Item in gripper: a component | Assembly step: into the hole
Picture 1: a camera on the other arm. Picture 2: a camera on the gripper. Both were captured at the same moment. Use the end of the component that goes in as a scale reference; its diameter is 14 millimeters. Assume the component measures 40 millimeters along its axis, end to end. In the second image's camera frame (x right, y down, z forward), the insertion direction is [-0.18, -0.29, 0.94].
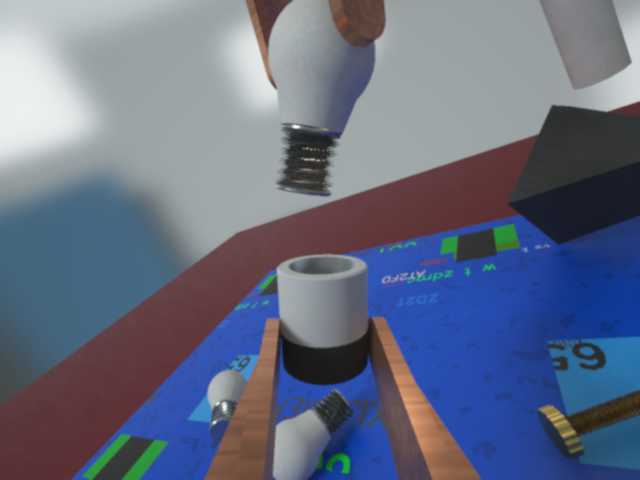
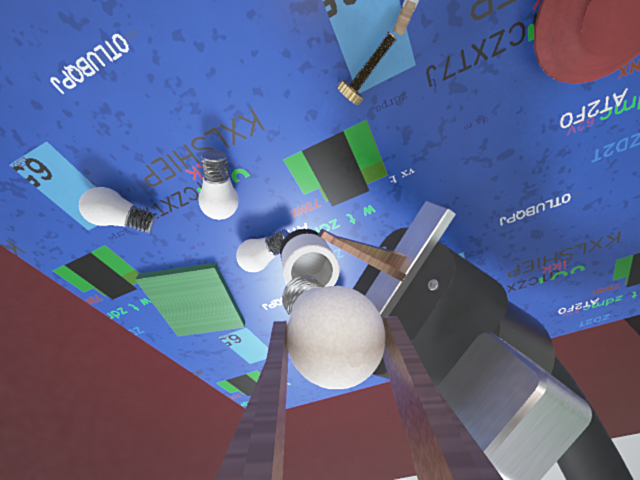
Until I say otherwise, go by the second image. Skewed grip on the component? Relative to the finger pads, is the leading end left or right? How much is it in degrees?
16° left
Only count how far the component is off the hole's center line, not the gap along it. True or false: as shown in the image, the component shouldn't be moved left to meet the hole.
True
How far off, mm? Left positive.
5.6 mm
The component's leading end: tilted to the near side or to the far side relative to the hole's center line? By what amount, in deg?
5° to the far side
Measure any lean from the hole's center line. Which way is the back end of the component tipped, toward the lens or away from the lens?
Toward the lens
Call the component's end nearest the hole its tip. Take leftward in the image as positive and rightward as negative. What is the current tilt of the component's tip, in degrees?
10°
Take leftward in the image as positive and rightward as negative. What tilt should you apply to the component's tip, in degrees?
-10°
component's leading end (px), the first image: (302, 191)
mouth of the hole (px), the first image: (321, 264)
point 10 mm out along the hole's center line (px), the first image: (320, 221)
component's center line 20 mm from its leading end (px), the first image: (315, 101)
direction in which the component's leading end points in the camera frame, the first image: [-0.15, 0.96, 0.23]
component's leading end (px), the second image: (302, 295)
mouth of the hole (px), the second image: (312, 272)
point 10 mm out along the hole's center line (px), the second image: (316, 283)
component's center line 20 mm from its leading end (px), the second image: (323, 320)
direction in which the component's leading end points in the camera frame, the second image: [-0.31, -0.15, 0.94]
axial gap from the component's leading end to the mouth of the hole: 16.7 mm
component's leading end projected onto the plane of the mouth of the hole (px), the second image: (297, 275)
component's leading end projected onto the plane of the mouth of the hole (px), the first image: (305, 260)
